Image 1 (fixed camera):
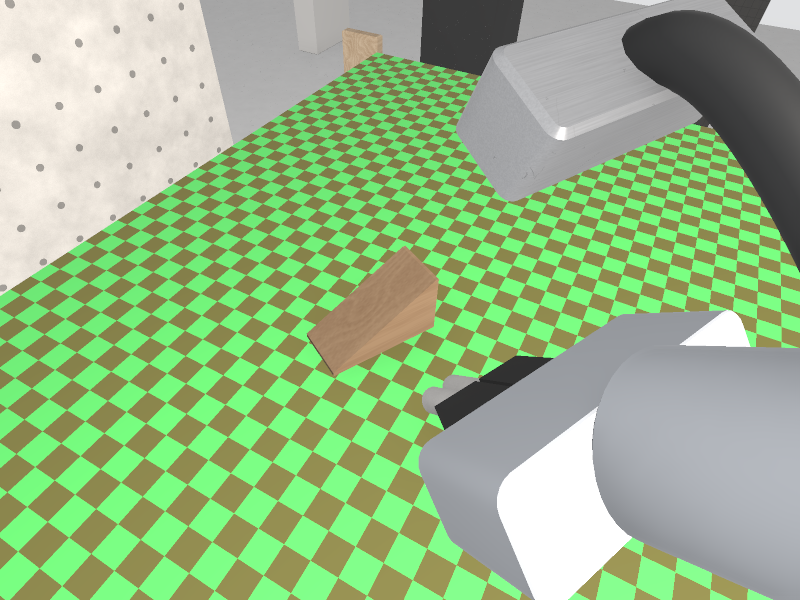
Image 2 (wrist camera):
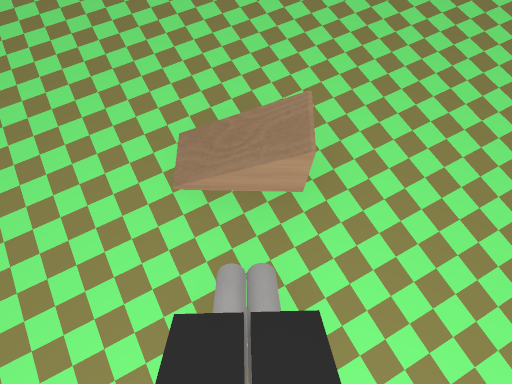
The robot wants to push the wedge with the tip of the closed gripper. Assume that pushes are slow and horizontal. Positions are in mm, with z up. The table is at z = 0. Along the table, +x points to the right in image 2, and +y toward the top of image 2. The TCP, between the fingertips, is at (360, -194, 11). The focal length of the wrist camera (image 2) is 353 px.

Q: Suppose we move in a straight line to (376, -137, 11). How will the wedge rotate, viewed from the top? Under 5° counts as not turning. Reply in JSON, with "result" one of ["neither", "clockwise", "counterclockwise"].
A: {"result": "counterclockwise"}
